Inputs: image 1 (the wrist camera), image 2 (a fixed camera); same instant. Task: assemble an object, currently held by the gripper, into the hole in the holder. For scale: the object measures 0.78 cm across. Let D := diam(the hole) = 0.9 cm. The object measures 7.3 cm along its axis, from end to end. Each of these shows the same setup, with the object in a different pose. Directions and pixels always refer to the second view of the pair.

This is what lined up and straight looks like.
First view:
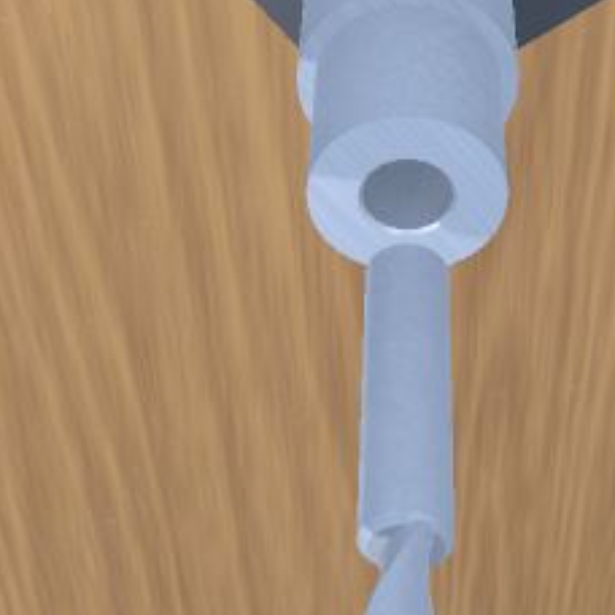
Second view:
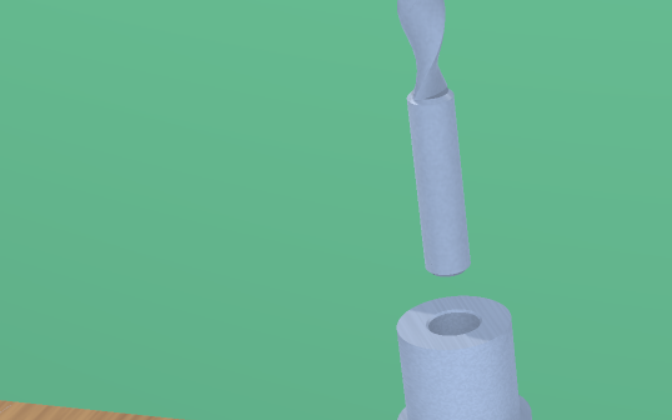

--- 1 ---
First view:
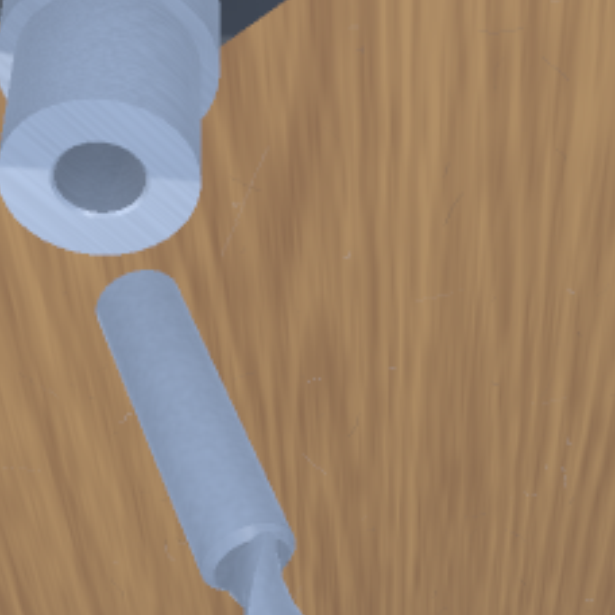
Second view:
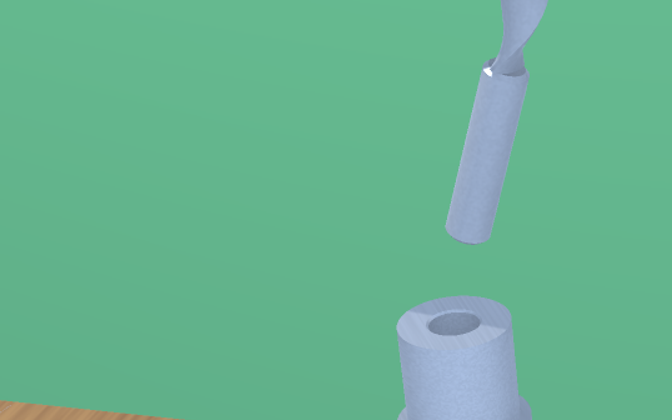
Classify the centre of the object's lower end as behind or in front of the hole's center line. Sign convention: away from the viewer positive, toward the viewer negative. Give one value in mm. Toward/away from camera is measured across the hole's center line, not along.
-1.6

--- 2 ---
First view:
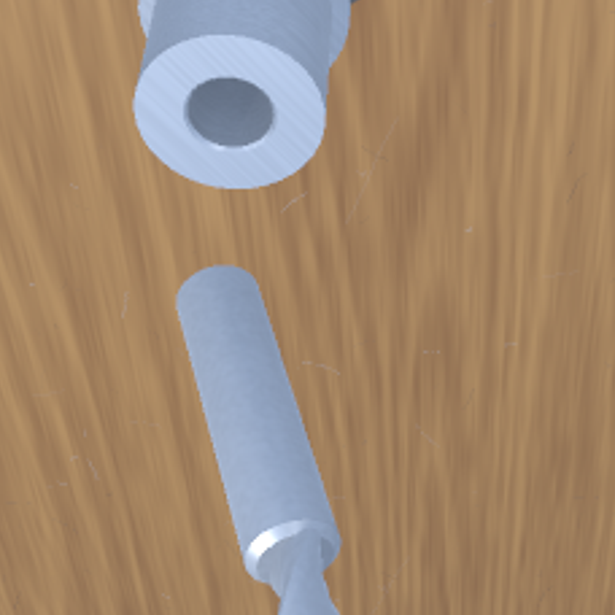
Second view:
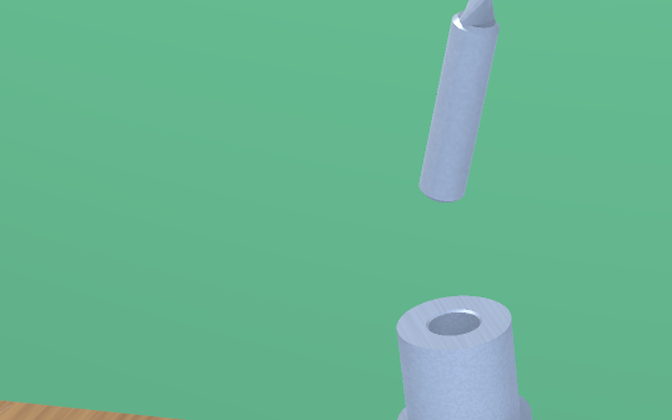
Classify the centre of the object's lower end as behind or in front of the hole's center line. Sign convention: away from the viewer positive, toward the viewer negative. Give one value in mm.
-1.6
